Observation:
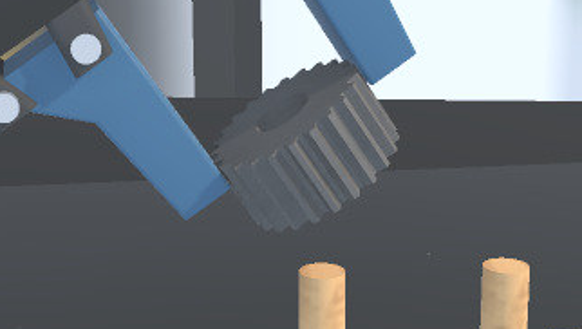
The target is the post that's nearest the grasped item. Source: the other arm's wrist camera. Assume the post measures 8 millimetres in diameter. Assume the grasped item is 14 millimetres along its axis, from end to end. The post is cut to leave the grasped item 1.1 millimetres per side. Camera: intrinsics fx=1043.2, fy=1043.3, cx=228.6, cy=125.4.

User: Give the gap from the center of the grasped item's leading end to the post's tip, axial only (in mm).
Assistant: 17.6 mm
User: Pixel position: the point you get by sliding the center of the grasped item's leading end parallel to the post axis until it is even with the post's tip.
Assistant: (324, 272)
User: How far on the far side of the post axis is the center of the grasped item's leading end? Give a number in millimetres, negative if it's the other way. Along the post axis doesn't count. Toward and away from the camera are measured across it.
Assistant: -0.9
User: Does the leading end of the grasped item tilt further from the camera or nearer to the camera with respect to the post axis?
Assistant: Further
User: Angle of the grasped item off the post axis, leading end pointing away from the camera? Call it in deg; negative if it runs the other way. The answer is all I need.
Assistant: 14
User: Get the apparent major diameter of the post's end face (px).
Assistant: 46 px
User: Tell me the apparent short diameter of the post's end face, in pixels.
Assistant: 16 px
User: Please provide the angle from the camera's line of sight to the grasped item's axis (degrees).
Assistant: 66°
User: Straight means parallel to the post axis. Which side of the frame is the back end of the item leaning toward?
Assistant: Left
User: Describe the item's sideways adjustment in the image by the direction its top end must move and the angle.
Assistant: Right, 31°
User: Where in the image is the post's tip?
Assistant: (322, 270)
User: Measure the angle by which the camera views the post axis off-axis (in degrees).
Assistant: 70°
